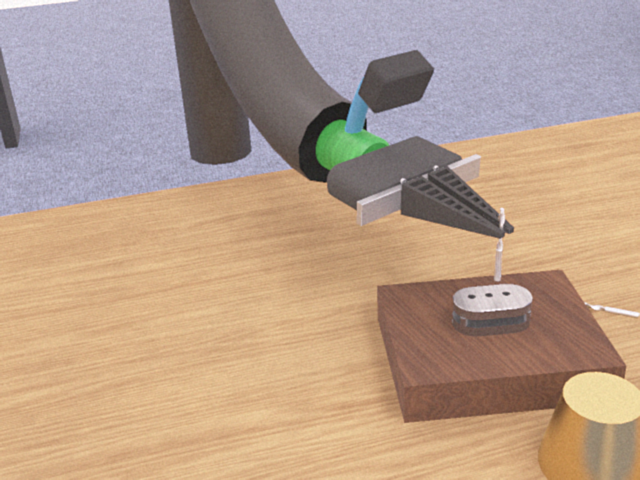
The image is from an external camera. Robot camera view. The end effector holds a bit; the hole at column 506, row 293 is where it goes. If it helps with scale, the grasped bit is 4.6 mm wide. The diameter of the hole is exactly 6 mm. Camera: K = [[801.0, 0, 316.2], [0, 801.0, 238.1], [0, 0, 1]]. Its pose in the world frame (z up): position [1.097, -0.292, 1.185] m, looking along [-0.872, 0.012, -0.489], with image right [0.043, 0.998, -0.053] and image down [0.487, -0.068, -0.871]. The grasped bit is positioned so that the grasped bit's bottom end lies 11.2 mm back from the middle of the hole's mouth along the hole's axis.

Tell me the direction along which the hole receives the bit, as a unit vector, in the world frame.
[0.00, 0.00, -1.00]
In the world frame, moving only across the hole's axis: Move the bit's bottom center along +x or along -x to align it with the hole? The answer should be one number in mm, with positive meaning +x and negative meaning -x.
1.7
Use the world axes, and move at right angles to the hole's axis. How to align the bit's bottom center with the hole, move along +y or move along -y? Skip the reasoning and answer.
+y
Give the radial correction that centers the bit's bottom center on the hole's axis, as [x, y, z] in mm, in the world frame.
[1.7, 6.8, 0.0]
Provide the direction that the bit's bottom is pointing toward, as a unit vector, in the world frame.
[0.00, 0.00, -1.00]
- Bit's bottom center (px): (497, 279)
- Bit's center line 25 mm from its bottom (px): (499, 250)
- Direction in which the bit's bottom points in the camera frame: [0.05, 0.87, 0.49]
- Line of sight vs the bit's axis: 58°
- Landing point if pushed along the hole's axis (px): (496, 292)
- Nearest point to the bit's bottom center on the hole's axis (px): (507, 280)
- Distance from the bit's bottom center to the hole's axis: 7.0 mm
